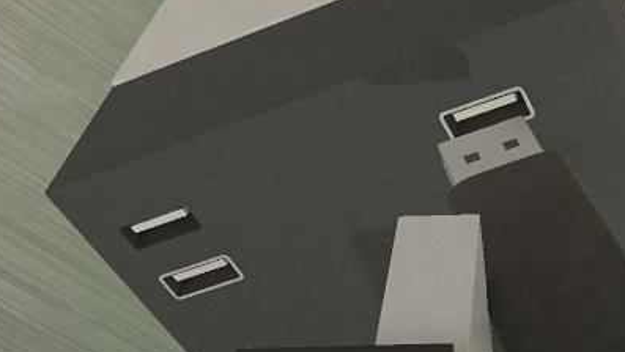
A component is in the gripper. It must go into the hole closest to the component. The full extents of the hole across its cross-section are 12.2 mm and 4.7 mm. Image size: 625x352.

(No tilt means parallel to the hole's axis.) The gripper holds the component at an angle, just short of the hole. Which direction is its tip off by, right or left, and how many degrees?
Left, 18 degrees
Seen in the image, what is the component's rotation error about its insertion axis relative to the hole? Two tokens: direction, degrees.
clockwise 11
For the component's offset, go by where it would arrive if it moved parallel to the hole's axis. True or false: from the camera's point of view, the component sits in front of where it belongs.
True
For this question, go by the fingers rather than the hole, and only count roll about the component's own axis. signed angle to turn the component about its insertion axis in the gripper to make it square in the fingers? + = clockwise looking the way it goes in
+9°
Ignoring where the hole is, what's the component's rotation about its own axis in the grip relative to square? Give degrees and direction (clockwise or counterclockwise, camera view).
9° counterclockwise
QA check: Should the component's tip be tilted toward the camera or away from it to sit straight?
The tip should be tilted 4° toward the camera.
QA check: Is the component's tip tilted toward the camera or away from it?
The tip is tilted 4° away from the camera.
